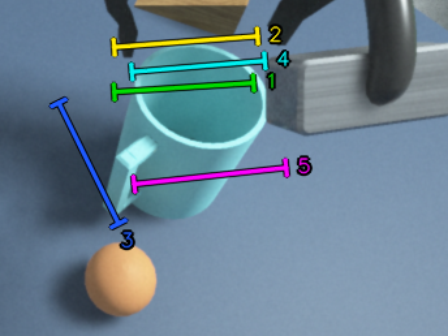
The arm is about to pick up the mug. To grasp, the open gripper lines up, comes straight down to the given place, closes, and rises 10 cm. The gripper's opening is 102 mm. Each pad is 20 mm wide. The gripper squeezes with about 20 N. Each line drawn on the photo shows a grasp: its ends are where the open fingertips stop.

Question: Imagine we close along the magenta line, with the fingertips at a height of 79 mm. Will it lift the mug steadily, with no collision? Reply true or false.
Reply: false
